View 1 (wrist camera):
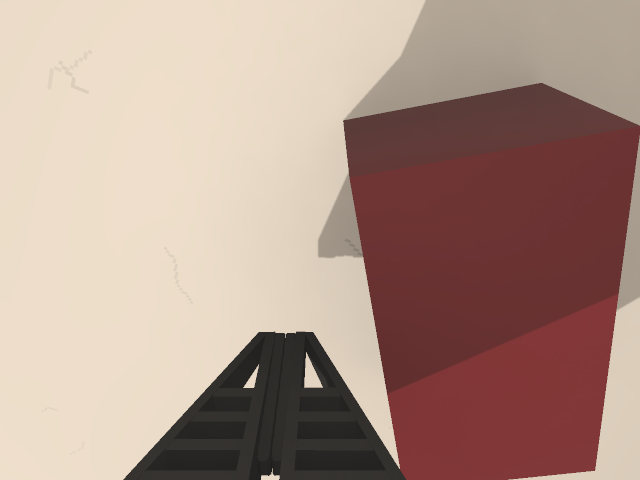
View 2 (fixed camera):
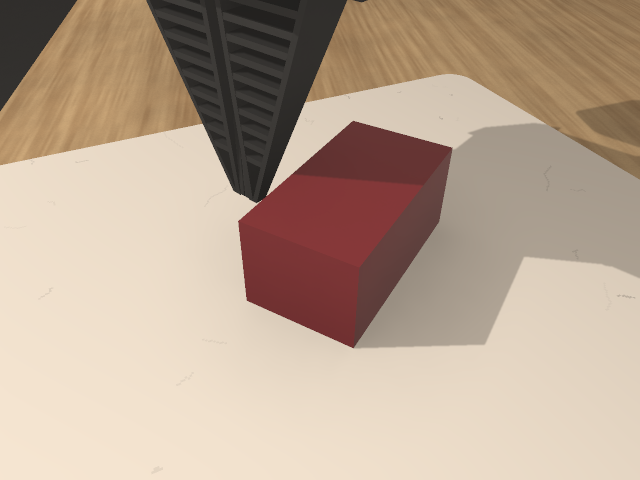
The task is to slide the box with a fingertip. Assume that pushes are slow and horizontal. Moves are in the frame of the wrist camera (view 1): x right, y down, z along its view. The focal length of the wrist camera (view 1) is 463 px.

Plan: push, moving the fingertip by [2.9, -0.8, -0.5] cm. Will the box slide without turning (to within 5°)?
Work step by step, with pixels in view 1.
The push goes from [286, 340] to [426, 305].
In view 1, it goes mostly right.
The center of mass is at [469, 296].
The push's line passes through the center of mass.
Pushing right, through the center of mass, slides it with almost no turn.
Answer: Yes.
